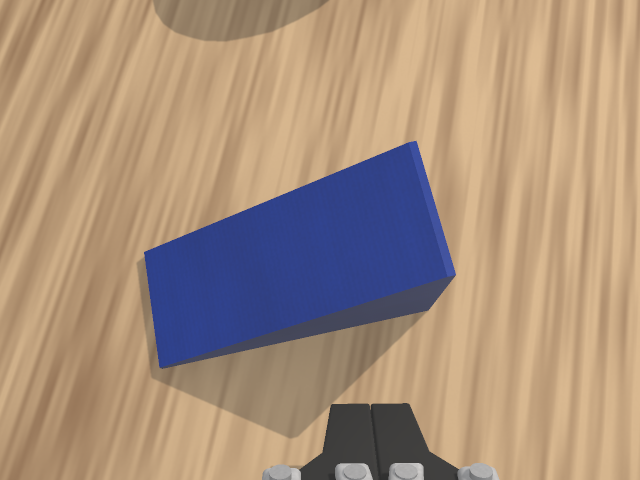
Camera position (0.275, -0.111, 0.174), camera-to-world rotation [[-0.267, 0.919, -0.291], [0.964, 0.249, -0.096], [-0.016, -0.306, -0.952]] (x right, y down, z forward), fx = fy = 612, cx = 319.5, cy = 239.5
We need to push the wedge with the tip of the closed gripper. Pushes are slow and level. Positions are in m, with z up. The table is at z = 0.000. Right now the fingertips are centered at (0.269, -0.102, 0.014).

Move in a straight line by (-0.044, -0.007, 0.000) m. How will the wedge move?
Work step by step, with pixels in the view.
The push goes from (370, 422) to (384, 253).
In the view, it goes mostly up.
The center of mass is at (321, 261).
The push's line passes right of the center of mass.
Pushing up, right of the center of mass, turns it counterclockwise.
Answer: It slides, and turns counterclockwise by about 25° (seen from above).
